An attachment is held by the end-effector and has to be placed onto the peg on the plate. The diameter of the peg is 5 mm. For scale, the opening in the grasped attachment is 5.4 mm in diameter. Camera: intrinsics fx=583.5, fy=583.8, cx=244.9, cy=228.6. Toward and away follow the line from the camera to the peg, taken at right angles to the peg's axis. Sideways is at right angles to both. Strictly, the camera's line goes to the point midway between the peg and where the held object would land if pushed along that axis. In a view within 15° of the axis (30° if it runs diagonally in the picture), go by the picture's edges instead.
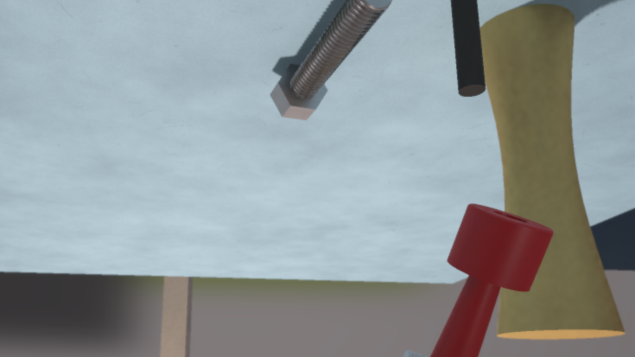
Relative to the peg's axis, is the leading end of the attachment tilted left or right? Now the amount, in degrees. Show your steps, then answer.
Leading end at (510, 216)
20 mm back along its center line: (466, 325)
If it were straight, that would be at (523, 339)
The difference has a component of 55.5 px left
At about 6.59 px/mm, that's 55.5 / 6.59 = 8.4 mm
Its tail end leans asin(8.4 / 20) = 25° that way, so its leading end points right
So: right, 25°
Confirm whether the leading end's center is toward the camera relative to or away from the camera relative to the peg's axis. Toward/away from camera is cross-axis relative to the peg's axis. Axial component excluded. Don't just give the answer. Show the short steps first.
Leading end at (510, 216), peg at (471, 90)
Gap along the axis ≈ 28.8 mm
Pushed straight on, it lands at (494, 60)
Its miss has a component of 26.0 px toward the camera
Scale that way ≈ 2.54 px/mm
Offset = 26.0 / 2.54 = 10.2 mm
So: toward
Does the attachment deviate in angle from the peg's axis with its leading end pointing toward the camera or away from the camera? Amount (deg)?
toward, 21°
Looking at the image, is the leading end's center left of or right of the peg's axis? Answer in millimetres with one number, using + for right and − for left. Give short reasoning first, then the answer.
Leading end at (510, 216), peg at (471, 90)
Gap along the axis ≈ 28.8 mm
Pushed straight on, it lands at (494, 60)
Its miss has a component of 25.3 px right
Scale that way ≈ 5.85 px/mm
Offset = 25.3 / 5.85 = 4.3 mm
So: 4.3
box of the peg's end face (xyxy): [458, 84, 485, 96]
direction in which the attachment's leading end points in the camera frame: [0.27, -0.93, -0.23]
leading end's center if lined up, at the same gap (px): (484, 233)
